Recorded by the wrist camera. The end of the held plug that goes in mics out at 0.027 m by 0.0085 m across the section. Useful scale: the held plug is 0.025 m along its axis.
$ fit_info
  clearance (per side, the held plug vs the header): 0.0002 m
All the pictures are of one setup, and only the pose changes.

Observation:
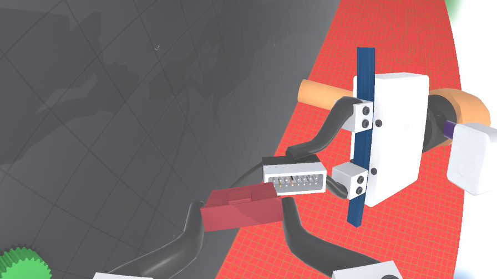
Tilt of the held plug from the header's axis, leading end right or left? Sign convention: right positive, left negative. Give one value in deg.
-1.8
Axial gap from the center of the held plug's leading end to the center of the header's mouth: 14 mm

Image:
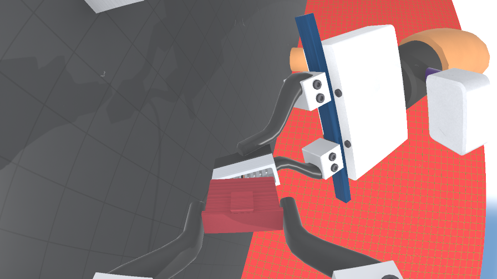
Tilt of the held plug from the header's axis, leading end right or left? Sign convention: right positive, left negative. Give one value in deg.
0.0
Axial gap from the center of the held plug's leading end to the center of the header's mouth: 12 mm

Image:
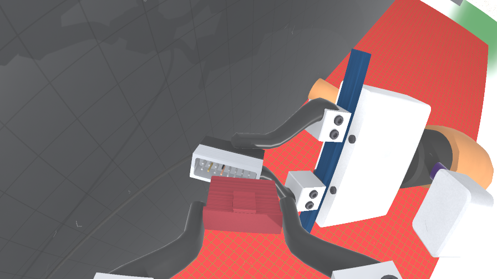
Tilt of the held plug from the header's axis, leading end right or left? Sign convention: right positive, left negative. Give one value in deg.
-8.2
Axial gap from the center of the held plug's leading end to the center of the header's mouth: 3 mm

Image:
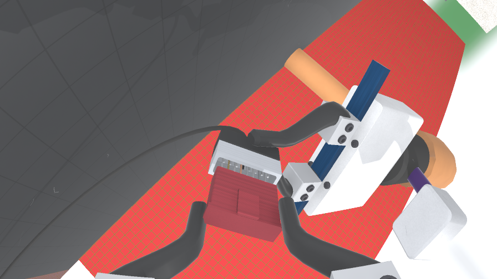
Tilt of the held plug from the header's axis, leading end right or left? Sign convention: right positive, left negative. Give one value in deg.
-0.1
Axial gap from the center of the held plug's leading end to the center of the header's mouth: 6 mm

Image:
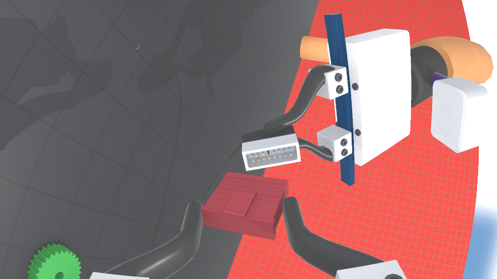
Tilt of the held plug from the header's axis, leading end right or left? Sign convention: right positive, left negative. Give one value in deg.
+20.4
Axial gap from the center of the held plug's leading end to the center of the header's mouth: 34 mm

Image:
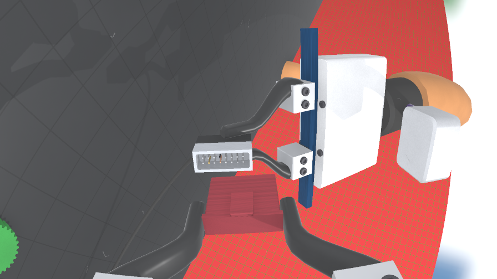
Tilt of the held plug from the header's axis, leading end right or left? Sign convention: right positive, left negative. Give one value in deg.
+0.7
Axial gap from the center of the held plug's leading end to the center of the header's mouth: 26 mm
